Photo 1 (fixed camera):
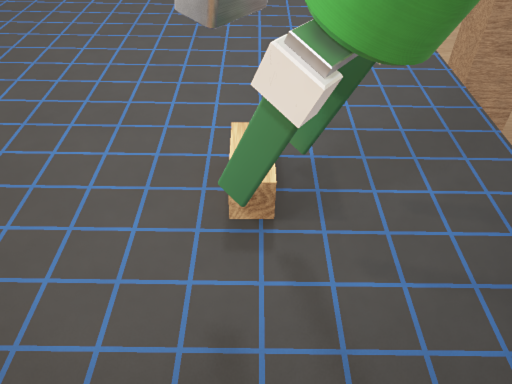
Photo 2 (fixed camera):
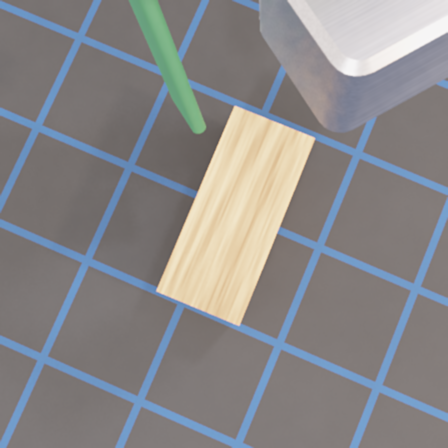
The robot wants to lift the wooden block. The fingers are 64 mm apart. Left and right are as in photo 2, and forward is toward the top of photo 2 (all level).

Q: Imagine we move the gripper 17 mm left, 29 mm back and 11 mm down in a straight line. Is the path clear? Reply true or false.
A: true
